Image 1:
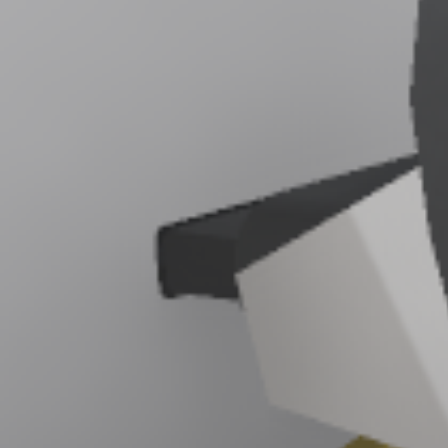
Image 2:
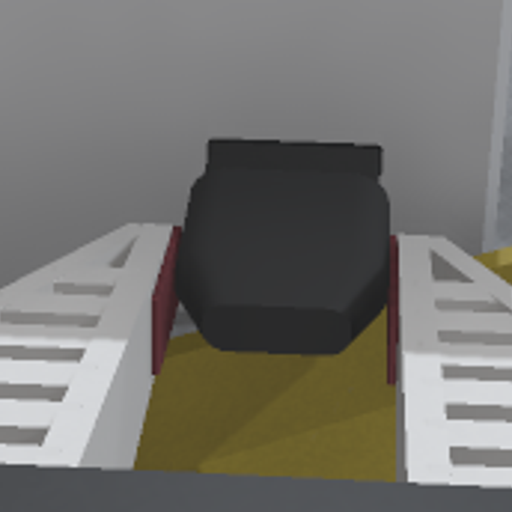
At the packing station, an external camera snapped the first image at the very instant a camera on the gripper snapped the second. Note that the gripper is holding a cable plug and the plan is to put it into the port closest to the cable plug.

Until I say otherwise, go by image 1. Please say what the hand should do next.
It's lined up and straight, so guide it straight in.
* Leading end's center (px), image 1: (274, 230)
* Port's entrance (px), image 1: (273, 232)
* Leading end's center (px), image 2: (294, 158)
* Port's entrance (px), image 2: (295, 158)
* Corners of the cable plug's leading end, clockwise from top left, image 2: (209, 140), (379, 147), (378, 175), (210, 168)
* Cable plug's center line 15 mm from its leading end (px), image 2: (285, 248)
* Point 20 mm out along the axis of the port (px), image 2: (282, 282)
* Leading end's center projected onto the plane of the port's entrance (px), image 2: (294, 157)
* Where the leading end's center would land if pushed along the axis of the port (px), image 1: (272, 230)
